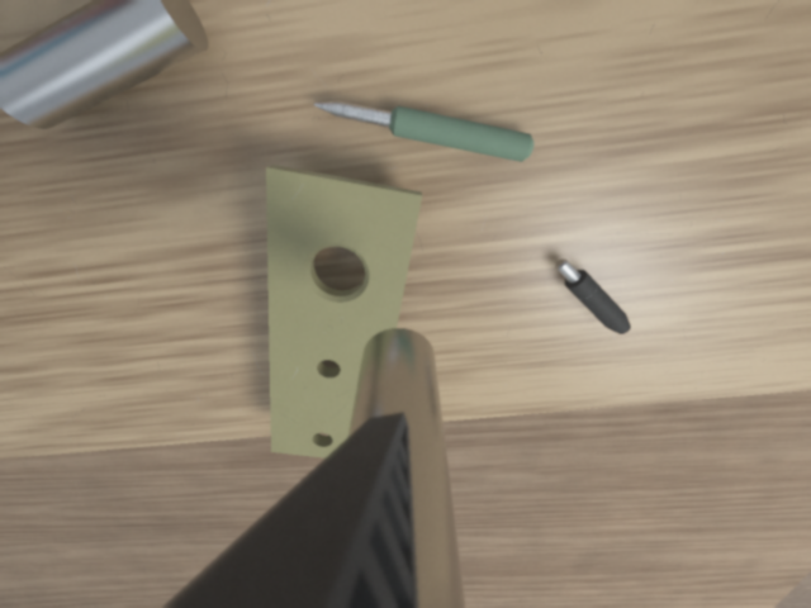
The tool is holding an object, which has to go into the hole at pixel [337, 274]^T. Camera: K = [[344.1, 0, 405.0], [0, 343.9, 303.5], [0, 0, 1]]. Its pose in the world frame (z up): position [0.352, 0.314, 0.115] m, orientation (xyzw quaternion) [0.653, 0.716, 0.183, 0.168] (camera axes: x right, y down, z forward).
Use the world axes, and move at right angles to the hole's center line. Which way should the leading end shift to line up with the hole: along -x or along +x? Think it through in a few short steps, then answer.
Move right ≈ -24.6 mm, along [0.15, 0.99, 0.00]
Move farther from the camera ≈ -1.5 mm, along [0.99, -0.15, 0.00]
x: -24.6 × 0.15 + -1.5 × 0.99 = -5.2 mm
Answer: -x
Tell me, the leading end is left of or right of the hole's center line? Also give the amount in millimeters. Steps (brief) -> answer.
Leading end at (398, 358), hole at (337, 274)
Gap along the axis ≈ 40.8 mm
Pushed straight in, it lands at (400, 291)
Its miss has a component of 65.9 px right
Scale that way ≈ 2.67 px/mm
Offset = 65.9 / 2.67 = 24.7 mm
Answer: 24.7 mm right
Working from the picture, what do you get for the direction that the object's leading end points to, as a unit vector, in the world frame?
[0.00, 0.00, -1.00]
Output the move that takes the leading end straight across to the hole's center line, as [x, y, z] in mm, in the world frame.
[-5.2, -24.1, 0.0]
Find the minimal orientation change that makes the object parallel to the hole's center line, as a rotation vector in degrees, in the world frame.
[0, 0, 0]
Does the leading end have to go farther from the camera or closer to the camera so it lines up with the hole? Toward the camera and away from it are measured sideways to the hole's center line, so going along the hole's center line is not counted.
closer
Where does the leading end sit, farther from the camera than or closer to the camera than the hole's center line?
farther
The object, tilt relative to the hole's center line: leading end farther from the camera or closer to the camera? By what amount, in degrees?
0°
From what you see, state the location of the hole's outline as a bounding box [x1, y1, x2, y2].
[309, 247, 364, 298]
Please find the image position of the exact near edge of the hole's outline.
(341, 248)
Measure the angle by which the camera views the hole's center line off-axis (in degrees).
26
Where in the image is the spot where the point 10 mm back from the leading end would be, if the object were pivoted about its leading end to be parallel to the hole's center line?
(398, 382)
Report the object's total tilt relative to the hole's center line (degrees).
0
